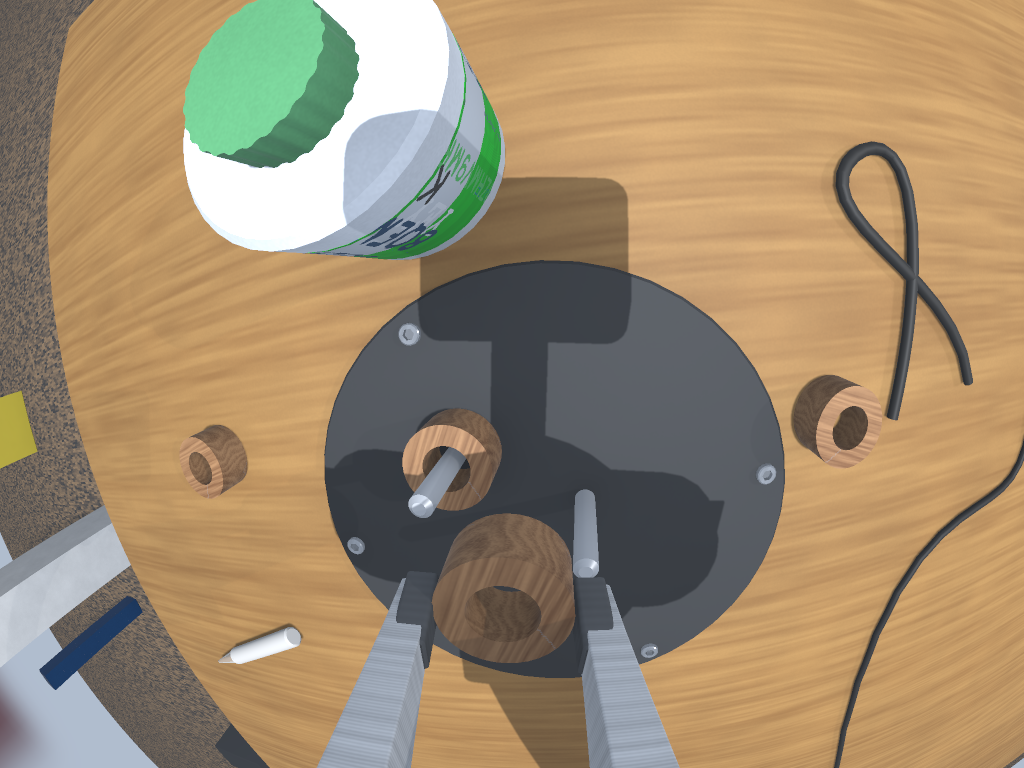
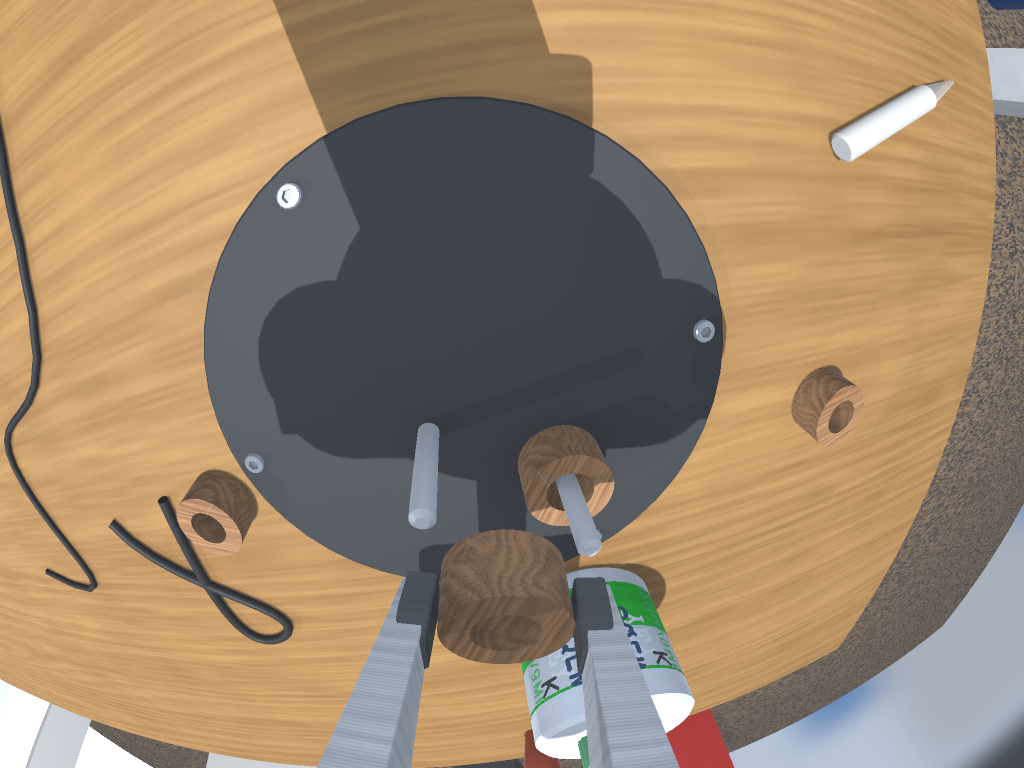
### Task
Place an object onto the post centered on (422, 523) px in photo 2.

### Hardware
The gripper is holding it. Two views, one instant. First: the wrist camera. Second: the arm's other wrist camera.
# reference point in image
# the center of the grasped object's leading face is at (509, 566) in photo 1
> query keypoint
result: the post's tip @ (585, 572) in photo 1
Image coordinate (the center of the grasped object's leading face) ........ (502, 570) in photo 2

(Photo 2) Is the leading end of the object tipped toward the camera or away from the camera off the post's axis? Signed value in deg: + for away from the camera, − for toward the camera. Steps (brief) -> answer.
If it were straight, the object would be seen about 50° from end-on
It's seen about 51° from end-on
Its back end leans 51 - 50 = 1° away from the camera, so its leading end points toward the camera
Answer: -1
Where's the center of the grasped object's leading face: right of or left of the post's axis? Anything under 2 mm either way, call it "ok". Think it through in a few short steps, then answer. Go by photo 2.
Leading end at (502, 570), post at (422, 523)
Gap along the axis ≈ 8.7 mm
Pushed straight on, it lands at (498, 541)
Its miss has a component of 76.1 px right
Scale that way ≈ 4.56 px/mm
Offset = 76.1 / 4.56 = 16.7 mm
Answer: Right
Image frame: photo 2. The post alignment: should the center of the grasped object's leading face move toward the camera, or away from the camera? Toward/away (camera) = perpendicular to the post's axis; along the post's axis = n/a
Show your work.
Photo 2: leading end at (502, 570), post at (422, 523)
Photo 1: leading end at (509, 566), post at (585, 572)
Let g be the gap along the axis, d the offset away from photo 2's camera, and s the offset to the right in photo 2
s ≈ 16.7 mm
In photo 2 it looks 8.9 mm out along the axis: 0.69 g + 0.72 d - 0.09 s = 8.9
In photo 1 it looks -1.4 mm out along the axis: 0.6 g - 0.79 d - 0.1 s = -1.4
Solving: g = 8.6 mm, d = 6.2 mm
Answer: Toward
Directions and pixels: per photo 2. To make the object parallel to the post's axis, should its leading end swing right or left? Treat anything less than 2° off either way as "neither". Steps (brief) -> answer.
Leading end at (502, 570)
10 mm back along its center line: (505, 608)
If it were straight, that would be at (508, 607)
The difference has a component of 3.1 px left
At about 5.13 px/mm, that's 3.1 / 5.13 = 0.6 mm
Its back end leans asin(0.6 / 10) = 3° that way, so its leading end points right
Answer: Left
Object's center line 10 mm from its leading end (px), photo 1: (505, 595)
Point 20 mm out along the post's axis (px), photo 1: (585, 632)
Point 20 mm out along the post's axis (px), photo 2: (418, 597)
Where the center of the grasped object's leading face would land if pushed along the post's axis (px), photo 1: (515, 544)
